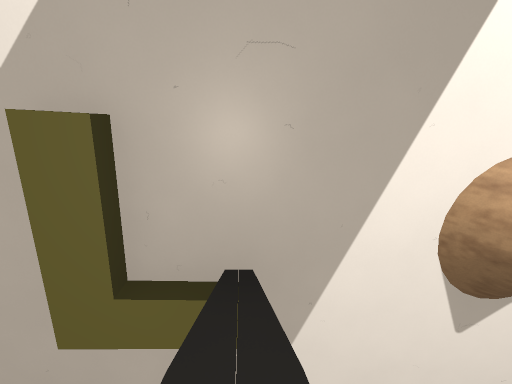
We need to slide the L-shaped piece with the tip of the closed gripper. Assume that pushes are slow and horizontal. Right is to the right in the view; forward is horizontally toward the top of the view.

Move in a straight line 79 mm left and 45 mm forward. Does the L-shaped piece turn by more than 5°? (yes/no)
yes
